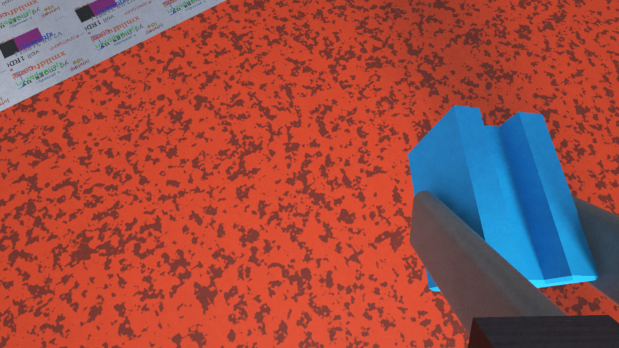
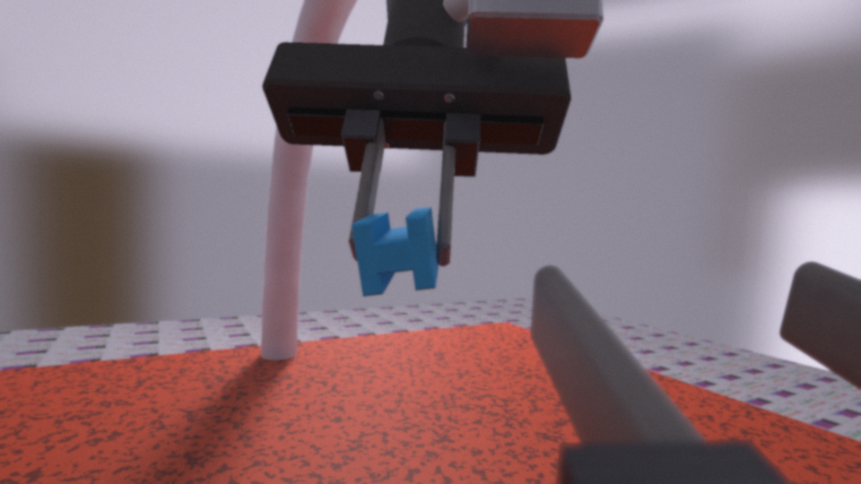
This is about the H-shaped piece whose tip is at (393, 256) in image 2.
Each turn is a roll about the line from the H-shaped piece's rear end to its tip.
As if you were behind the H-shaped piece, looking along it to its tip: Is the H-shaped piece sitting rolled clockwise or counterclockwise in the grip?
clockwise
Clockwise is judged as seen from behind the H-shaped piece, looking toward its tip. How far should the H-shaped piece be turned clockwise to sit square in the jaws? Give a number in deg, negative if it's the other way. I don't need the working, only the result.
-10
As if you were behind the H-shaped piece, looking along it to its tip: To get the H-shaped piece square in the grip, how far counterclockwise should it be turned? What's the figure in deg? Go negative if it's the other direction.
+10
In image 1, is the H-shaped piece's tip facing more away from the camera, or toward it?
away
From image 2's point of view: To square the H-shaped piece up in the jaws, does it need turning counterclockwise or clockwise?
clockwise
